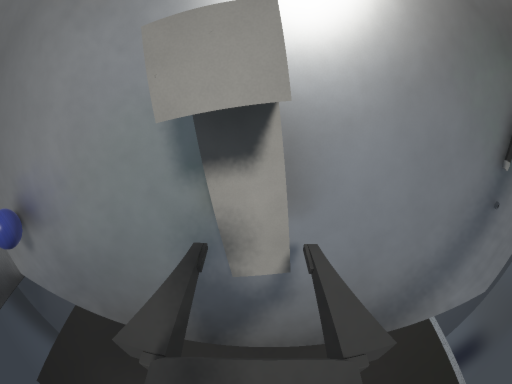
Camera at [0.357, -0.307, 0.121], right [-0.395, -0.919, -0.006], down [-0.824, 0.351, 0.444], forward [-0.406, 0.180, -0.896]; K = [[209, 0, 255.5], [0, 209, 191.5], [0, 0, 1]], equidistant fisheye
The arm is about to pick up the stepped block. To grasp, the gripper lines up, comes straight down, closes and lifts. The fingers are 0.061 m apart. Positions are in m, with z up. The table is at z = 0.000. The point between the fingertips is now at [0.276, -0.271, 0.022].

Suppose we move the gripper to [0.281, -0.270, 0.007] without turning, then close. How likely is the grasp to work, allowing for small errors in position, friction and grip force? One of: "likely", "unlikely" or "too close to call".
too close to call

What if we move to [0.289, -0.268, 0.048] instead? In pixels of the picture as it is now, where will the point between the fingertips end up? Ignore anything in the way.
[239, 265]

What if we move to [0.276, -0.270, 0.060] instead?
[252, 297]

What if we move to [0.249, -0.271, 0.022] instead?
[271, 273]
